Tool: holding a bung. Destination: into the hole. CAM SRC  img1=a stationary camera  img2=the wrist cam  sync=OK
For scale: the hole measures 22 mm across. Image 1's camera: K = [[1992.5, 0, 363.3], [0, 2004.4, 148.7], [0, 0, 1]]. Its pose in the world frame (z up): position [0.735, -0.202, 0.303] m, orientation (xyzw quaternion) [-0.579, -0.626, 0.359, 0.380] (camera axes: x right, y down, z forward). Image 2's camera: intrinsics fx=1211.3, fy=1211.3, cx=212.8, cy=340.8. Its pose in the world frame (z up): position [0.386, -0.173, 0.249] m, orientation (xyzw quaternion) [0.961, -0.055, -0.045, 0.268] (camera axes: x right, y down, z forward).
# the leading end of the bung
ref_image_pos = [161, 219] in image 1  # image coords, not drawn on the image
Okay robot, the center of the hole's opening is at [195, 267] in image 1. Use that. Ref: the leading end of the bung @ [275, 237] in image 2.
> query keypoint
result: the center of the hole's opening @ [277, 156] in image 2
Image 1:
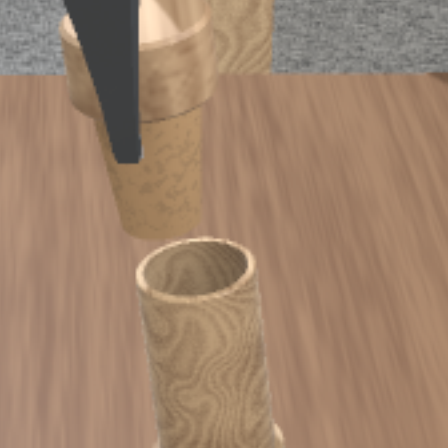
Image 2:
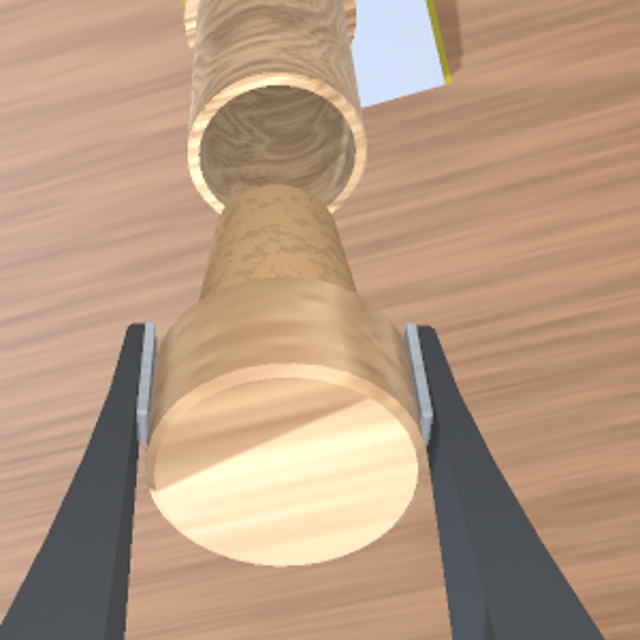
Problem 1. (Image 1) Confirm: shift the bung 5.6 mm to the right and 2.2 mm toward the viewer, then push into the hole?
Yes. It's already straight, so go ahead.
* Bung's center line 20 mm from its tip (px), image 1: [150, 133]
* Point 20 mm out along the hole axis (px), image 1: [185, 183]
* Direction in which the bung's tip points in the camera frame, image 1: [0.07, 0.88, 0.47]
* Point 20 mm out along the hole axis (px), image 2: [281, 235]
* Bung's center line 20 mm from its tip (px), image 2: [279, 327]
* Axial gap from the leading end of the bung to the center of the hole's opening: 11.2 mm
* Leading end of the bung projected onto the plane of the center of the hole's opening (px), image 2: [273, 193]
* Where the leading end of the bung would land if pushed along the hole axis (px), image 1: [167, 266]
